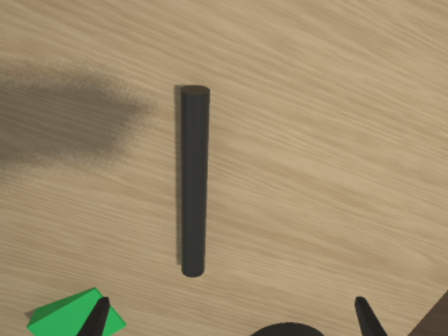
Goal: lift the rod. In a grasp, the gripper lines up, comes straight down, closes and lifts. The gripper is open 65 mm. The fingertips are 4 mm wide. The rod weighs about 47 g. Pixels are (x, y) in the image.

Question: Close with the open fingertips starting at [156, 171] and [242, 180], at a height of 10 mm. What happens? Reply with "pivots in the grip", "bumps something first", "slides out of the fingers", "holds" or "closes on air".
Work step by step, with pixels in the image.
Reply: Way in: clear.
The fingers overlap it by 10 mm from their tips.
Width at the pads: 19 mm
Once gripped, the pads press on it head-on.
Weight: about 47 g
Center of mass: [193, 190], 13 mm horizontally from the middle of where it's gripped
The pads can hold that.
Answer: holds
